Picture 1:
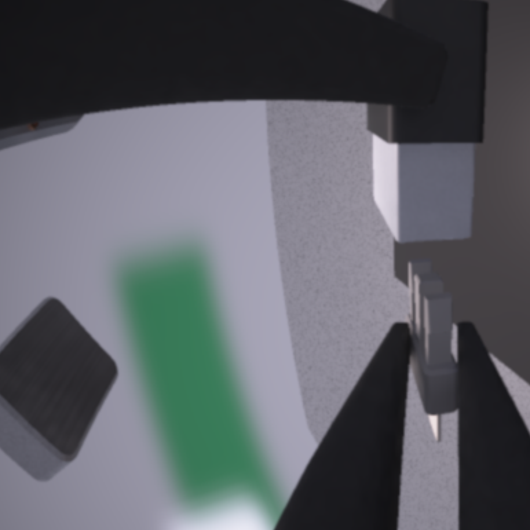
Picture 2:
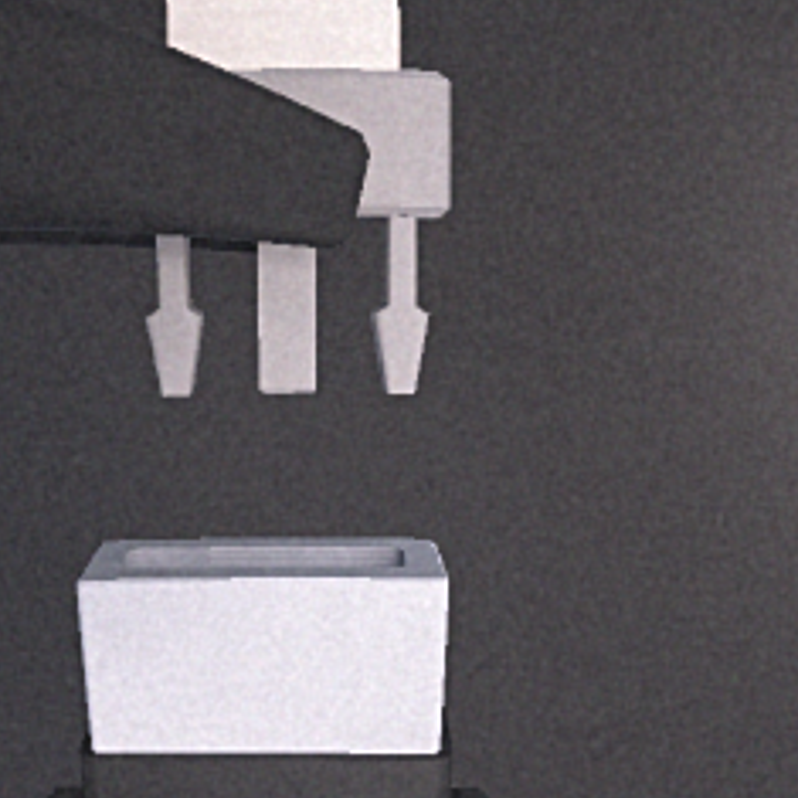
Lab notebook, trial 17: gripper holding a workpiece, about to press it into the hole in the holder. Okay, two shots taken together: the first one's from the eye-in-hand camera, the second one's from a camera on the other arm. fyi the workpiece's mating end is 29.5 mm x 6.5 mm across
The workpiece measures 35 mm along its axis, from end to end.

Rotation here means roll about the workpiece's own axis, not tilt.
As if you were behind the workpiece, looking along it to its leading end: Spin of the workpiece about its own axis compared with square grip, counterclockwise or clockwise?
clockwise
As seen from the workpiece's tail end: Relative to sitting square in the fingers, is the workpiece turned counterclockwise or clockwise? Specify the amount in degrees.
clockwise, 14.6°
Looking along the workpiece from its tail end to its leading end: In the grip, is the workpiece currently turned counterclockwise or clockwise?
clockwise
